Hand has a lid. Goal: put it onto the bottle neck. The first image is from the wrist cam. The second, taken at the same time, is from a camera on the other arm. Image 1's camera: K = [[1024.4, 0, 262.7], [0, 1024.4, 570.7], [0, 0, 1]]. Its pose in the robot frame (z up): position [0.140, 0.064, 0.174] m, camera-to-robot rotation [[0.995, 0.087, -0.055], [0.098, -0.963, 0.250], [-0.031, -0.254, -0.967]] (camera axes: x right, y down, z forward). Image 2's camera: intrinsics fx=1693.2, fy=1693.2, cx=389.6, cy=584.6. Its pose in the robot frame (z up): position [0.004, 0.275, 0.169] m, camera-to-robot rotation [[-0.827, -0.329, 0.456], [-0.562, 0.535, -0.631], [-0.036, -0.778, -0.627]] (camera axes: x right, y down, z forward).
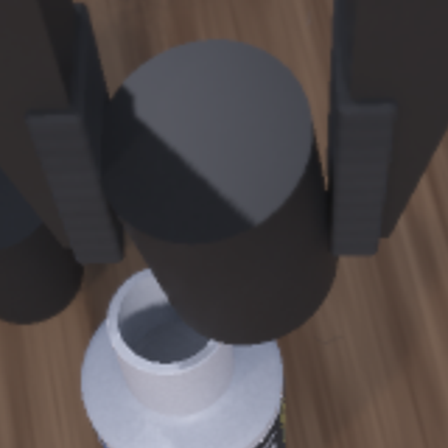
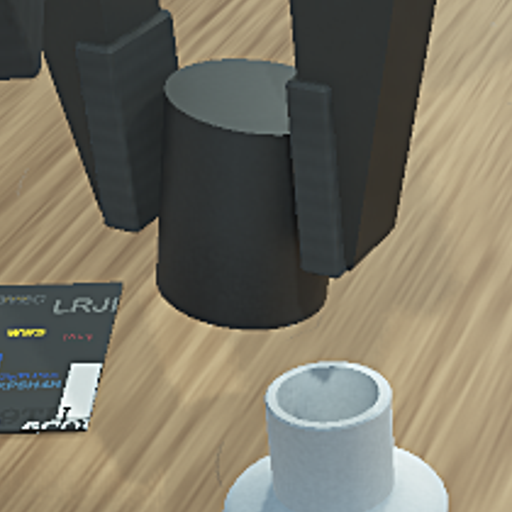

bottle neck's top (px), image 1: (167, 317)

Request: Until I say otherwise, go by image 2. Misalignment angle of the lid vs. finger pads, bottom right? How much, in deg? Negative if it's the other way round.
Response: -8
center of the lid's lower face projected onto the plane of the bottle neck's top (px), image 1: (253, 314)
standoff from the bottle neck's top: 1.27 cm
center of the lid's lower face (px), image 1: (249, 261)

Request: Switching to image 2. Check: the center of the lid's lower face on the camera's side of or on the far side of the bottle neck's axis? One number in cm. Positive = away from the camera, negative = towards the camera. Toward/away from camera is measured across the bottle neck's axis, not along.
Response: 0.62

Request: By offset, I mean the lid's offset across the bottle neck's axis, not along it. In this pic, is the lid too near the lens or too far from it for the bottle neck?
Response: Too far
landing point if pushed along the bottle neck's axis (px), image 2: (250, 374)
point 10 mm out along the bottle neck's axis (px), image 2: (323, 325)
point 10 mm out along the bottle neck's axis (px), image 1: (157, 277)
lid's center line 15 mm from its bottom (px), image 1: (224, 196)
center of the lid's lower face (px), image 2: (242, 287)
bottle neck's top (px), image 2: (327, 393)
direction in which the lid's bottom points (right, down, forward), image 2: [-0.13, 0.78, 0.62]
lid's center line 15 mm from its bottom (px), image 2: (250, 177)

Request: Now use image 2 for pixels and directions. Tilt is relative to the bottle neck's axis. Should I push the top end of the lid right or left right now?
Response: Left

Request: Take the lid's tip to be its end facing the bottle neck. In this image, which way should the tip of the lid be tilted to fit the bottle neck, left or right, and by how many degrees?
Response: Right, 9 degrees
